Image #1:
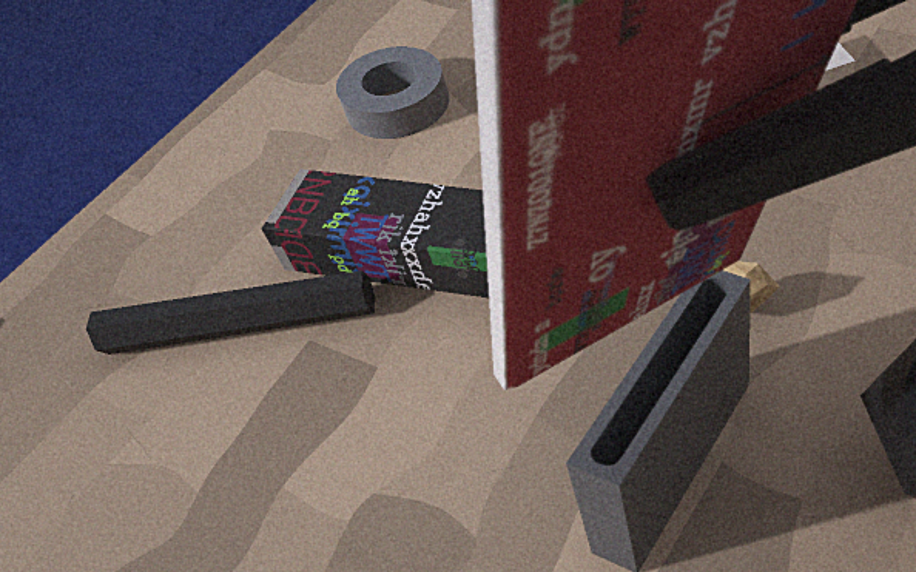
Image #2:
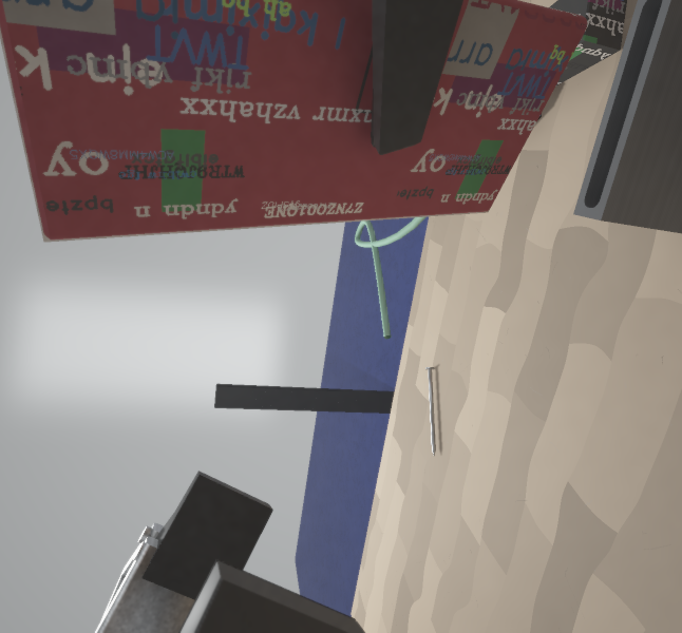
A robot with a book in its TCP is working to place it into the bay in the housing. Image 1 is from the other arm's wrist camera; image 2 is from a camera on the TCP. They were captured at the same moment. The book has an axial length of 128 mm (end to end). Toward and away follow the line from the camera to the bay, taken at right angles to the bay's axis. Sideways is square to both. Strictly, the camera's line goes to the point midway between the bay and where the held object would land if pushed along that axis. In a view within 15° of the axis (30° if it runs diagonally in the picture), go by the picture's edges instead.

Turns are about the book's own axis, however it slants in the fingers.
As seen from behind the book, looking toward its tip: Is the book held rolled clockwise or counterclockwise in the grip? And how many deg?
counterclockwise, 14.0 degrees
